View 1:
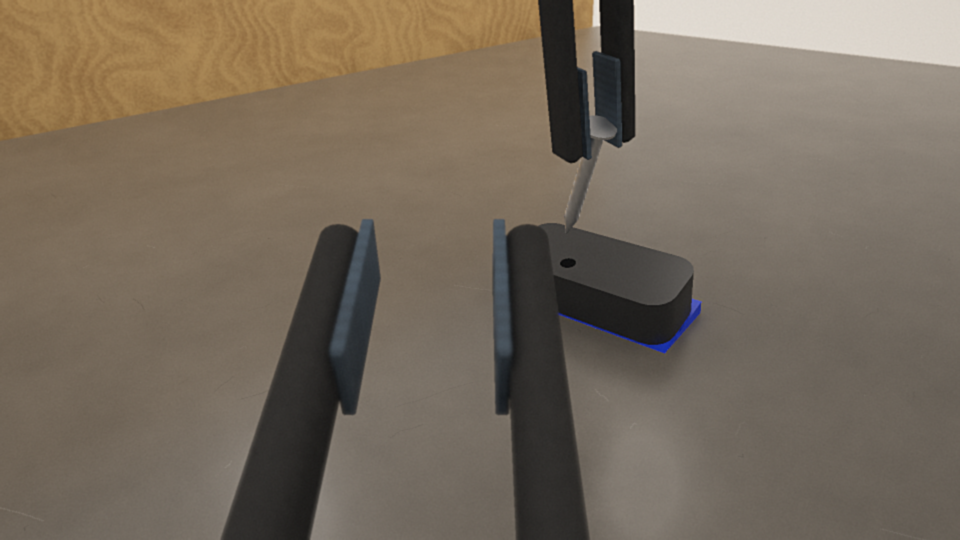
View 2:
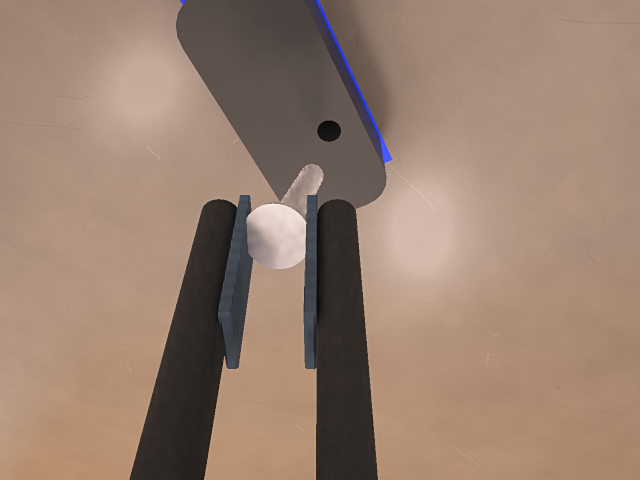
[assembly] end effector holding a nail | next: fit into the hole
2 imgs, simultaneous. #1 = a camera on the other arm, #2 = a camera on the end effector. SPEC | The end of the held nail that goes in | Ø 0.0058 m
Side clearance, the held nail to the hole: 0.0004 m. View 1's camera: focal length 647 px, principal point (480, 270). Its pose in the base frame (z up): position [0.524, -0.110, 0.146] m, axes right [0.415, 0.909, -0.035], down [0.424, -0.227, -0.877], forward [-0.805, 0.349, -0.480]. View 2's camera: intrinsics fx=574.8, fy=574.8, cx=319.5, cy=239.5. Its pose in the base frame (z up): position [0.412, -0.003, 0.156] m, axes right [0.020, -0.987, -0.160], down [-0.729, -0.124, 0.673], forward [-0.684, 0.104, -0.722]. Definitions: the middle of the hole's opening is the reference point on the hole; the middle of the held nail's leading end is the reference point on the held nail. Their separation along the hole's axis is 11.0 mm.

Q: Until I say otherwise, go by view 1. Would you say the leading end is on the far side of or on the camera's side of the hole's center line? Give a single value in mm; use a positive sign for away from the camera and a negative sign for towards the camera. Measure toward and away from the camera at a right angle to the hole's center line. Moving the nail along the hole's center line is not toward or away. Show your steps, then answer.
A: View 1: leading end at (566, 232), hole at (567, 263)
View 2: leading end at (317, 166), hole at (329, 131)
Let g be the gap along the axis, d the offset away from view 1's camera, and s the offset to the right in view 1
s ≈ 0.4 mm
In view 1 it looks 12.2 mm out along the axis: 0.8 g + 0.6 d = 12.2
In view 2 it looks -3.4 mm across the axis (right is positive): -0.53 d - 0.85 s = -3.4
Solving: g = 10.9 mm, d = 5.8 mm
So: 5.8

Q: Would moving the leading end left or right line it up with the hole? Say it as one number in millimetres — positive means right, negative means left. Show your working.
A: Leading end at (566, 232), hole at (567, 263)
Gap along the axis ≈ 11.0 mm
Pushed straight in, it lands at (568, 254)
Its miss has a component of 1.0 px right
Scale that way ≈ 2.47 px/mm
Offset = 1.0 / 2.47 = 0.4 mm
So: -0.4

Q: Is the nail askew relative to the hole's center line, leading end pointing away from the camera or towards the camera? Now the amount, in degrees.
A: 11 deg away
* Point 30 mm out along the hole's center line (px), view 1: (562, 199)
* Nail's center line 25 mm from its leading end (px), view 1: (580, 185)
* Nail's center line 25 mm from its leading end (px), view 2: (301, 194)
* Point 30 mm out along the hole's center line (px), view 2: (330, 192)
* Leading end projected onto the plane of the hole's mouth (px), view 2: (317, 146)

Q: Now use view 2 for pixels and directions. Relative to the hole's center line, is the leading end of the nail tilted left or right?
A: Right

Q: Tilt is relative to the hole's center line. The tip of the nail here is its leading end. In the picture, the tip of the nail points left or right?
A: right
